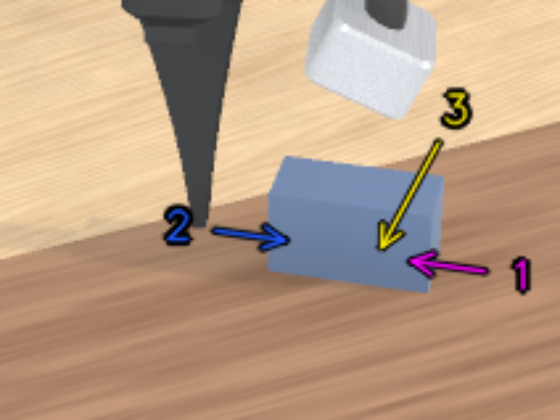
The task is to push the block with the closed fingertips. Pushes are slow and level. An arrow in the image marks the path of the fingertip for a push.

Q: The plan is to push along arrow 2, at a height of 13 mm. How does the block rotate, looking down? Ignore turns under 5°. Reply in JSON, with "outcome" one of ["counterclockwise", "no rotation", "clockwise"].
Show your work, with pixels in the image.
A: The push goes from (214, 230) to (284, 240).
In the image, it goes mostly right.
The center of mass is at (355, 223). Projected to the push's height, it's at (355, 229).
The push's line passes below the center of mass.
Pushing right, below the center of mass, turns it counterclockwise.
Answer: {"outcome": "counterclockwise"}
